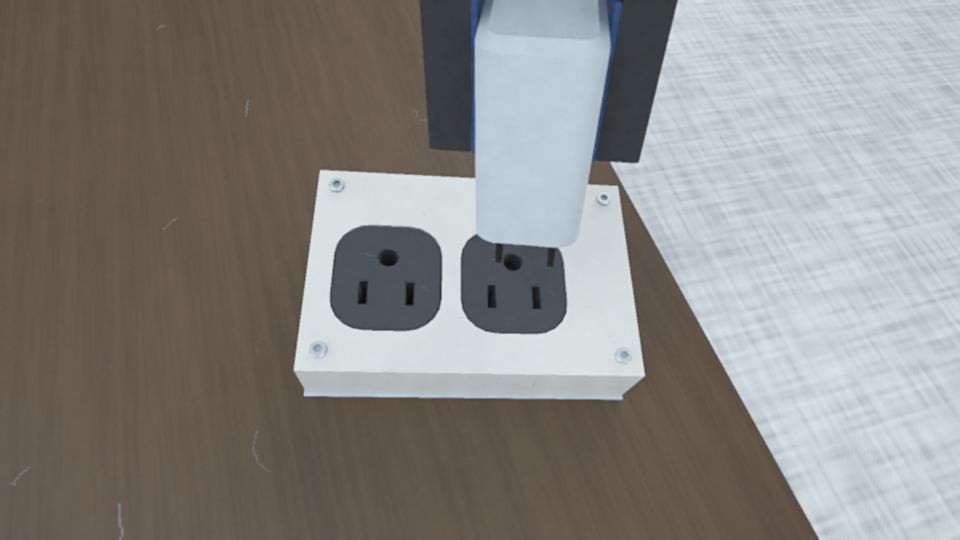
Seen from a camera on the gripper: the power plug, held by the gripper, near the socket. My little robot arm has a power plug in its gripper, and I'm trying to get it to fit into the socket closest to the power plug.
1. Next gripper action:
Swing the power plug's back end 11° right and 15° closer to the camera, pivoting on its tip. Twist it 8° counterclockwise, as seen from its back end. Shift the power plug 0.9 mm closer to the camera. Then push it straight in.

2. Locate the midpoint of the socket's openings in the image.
(513, 280)

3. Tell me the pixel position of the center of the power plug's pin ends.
(525, 242)

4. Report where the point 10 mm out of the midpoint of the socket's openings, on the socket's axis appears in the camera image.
(519, 263)

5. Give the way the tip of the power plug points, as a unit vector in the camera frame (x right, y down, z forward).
[-0.01, 0.69, 0.72]

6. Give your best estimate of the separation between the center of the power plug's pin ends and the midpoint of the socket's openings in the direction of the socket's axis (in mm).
20.0
